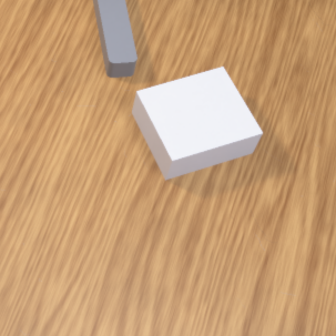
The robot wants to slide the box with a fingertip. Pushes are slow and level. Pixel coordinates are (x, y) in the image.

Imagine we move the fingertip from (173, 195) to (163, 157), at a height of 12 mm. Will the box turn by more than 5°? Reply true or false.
true
